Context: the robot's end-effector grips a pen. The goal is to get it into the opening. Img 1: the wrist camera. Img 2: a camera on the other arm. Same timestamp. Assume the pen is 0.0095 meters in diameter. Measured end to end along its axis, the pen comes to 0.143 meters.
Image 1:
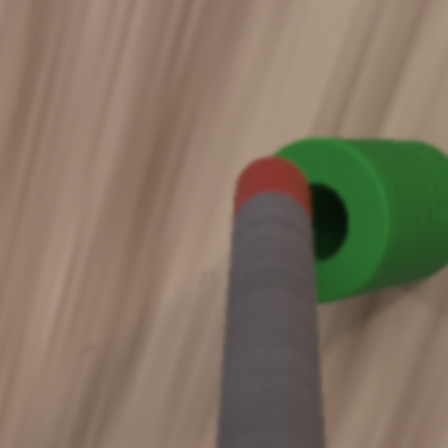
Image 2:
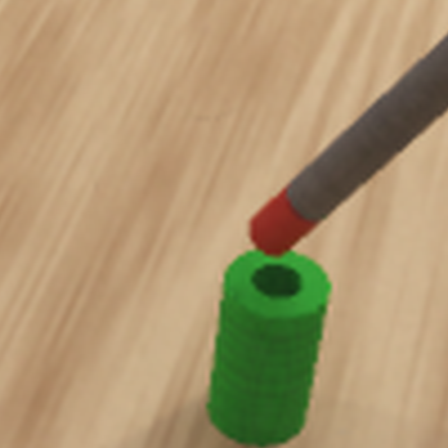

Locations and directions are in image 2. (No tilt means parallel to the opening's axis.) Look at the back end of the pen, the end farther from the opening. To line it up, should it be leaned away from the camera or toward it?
Away
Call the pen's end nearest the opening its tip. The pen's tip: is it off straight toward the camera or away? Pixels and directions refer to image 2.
Away, by 10°.
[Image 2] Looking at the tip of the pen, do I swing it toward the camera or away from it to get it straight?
Toward
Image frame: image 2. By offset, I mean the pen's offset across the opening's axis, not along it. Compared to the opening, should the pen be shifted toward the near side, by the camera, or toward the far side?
Toward the near side, 3.0 mm.
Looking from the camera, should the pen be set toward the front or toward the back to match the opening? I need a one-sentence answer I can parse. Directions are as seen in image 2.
It should be set toward the front.
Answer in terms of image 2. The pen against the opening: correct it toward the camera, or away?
toward the camera
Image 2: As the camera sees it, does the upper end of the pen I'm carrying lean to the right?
Yes
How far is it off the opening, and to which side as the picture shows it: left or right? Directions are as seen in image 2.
3.4 mm to the left
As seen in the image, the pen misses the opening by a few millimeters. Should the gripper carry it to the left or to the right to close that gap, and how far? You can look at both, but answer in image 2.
To the right, 3.4 mm
